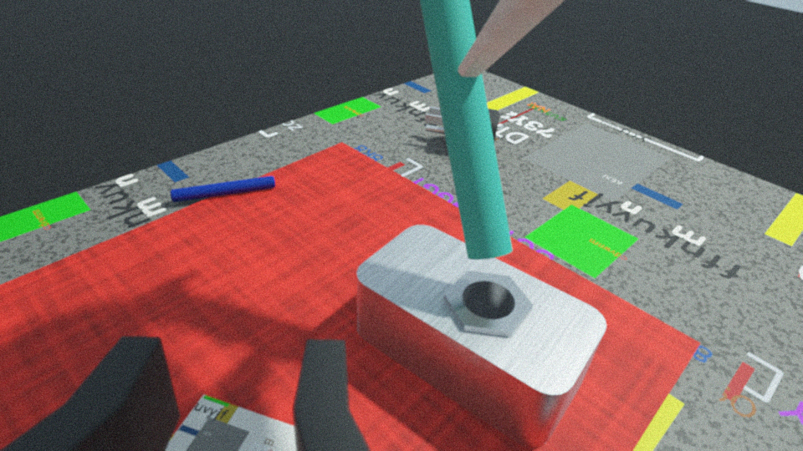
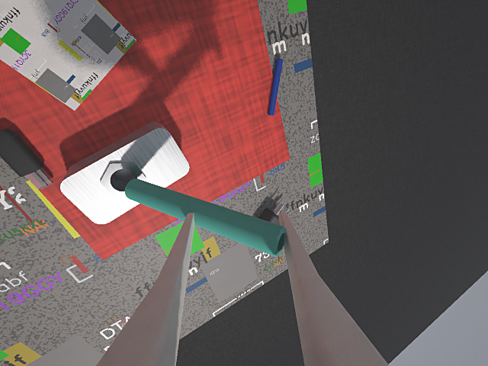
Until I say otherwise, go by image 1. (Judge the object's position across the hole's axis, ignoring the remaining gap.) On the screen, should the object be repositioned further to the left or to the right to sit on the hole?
It should be repositioned further to the right.
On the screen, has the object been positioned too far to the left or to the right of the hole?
It has been positioned too far to the left.
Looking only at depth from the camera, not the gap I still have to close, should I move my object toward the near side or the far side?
Toward the near side.
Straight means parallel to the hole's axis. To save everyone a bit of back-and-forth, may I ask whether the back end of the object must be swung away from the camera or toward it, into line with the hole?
Toward
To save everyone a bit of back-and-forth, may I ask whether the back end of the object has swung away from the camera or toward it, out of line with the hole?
Away
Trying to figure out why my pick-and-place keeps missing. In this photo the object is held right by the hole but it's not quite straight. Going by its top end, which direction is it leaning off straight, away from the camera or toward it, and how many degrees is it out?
Away from the camera, 26°
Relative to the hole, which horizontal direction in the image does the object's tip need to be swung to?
Left
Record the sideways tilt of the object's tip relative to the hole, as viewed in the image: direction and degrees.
Right, 21°
